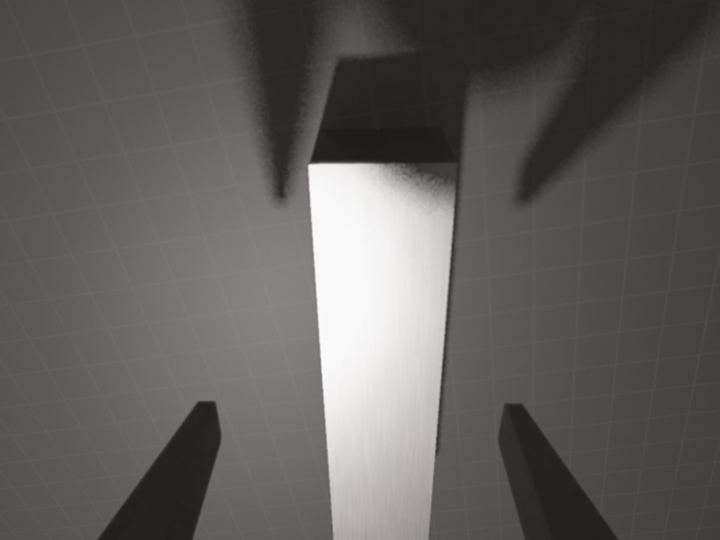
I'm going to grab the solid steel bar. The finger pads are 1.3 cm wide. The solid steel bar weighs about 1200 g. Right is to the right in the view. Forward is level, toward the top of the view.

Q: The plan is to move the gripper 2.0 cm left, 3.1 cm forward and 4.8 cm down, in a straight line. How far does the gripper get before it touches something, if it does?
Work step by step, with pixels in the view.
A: Path of the gripper's tip: [359, 419] to [289, 212]
Height above the table: 6.0 cm to 1.1 cm
After 3.7 cm, a finger hits the solid steel bar at [440, 268].
Answer: About 3.7 cm

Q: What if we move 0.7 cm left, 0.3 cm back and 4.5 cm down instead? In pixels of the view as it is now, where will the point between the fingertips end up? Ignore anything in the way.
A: [339, 319]

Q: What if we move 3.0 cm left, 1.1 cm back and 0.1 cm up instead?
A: [235, 455]

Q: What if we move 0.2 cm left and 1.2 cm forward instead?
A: [348, 378]

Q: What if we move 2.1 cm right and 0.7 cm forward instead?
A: [451, 396]

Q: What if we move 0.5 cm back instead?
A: [359, 433]

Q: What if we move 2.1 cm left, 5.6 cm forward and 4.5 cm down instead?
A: [279, 128]
